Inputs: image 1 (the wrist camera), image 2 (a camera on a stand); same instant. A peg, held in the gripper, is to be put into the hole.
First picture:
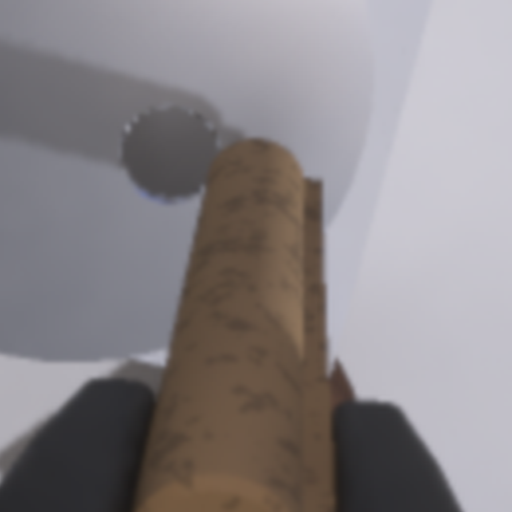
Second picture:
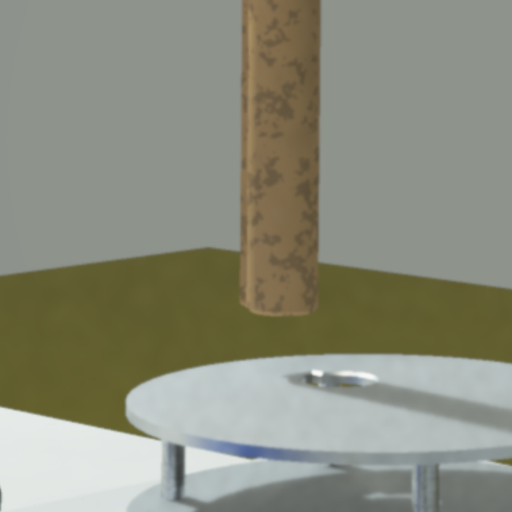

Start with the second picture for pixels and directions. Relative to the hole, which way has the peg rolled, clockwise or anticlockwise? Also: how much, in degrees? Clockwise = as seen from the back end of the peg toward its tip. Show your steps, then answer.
Across its tip, its midline runs from (253, 307) to (311, 314)
Matched to the hole, that would run from (257, 306) to (307, 315)
So it's rolled about 9° anticlockwise
Answer: anticlockwise, 9°
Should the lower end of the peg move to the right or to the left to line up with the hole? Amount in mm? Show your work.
Tip at (282, 311), hole at (338, 379)
Gap along the axis ≈ 13.0 mm
Pushed straight in, it lands at (281, 372)
Its miss has a component of 57.0 px to the left
Scale that way ≈ 4.77 px/mm
Offset = 57.0 / 4.77 = 11.9 mm
Answer: right, 11.9 mm
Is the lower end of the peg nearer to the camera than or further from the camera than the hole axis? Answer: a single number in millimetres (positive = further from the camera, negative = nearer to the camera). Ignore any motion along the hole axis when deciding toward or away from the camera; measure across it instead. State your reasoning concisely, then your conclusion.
The second picture: tip at (282, 311), hole at (338, 379)
The first picture: tip at (255, 183), hole at (169, 155)
Let g be the gap along the axis, d the offset away from the second picture's camera, and s the offset to the right in the second picture
s ≈ -12.0 mm
In the second picture it looks 14.3 mm out along the axis: 0.98 g + 0.19 d = 14.3
In the first picture it looks 13.8 mm across the axis (right is positive): 0.77 d - 0.64 s = 13.8
Solving: g = 13.1 mm, d = 7.9 mm
Answer: 7.9
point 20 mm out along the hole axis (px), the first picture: (156, 195)
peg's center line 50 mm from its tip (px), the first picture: (240, 320)
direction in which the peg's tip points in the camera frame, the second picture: [-0.01, 1.00, 0.09]
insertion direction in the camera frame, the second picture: [-0.01, 1.00, 0.09]
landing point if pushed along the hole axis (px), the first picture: (258, 157)
